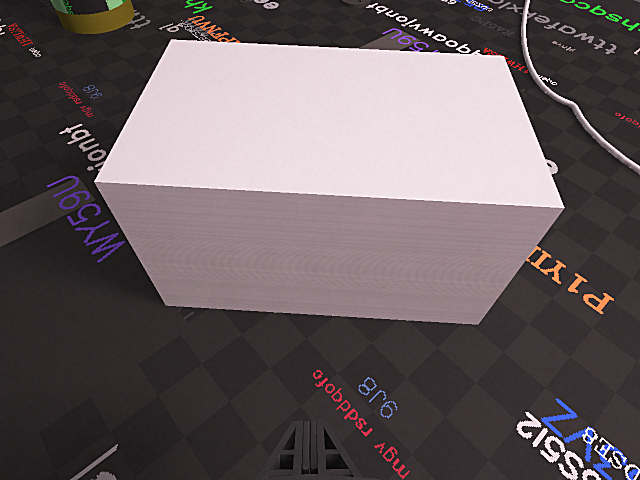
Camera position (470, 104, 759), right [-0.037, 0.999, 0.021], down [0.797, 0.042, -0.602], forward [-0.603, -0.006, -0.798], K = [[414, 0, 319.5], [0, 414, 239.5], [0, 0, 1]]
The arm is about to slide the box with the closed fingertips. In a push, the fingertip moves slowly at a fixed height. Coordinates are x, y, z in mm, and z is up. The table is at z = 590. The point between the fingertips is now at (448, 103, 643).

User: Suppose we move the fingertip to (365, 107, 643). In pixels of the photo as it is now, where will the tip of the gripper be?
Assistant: (330, 202)

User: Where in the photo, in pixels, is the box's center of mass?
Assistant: (328, 185)

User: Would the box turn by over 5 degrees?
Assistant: No.

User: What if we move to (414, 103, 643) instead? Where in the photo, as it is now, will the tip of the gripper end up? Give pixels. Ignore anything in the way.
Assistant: (315, 320)
